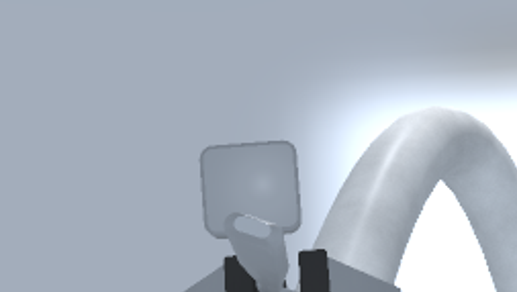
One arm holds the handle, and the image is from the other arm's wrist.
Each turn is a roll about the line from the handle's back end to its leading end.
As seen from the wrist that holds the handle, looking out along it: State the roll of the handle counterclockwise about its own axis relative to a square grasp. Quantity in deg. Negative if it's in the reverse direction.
22
